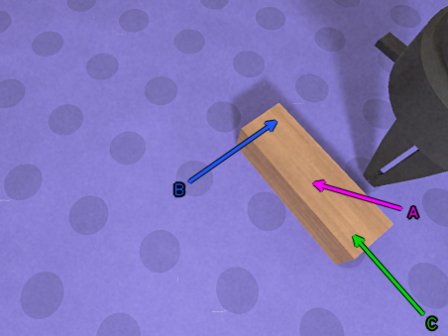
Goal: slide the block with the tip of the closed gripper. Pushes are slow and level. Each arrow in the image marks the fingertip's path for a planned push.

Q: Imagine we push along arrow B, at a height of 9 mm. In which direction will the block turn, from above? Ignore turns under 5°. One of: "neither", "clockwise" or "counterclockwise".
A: clockwise
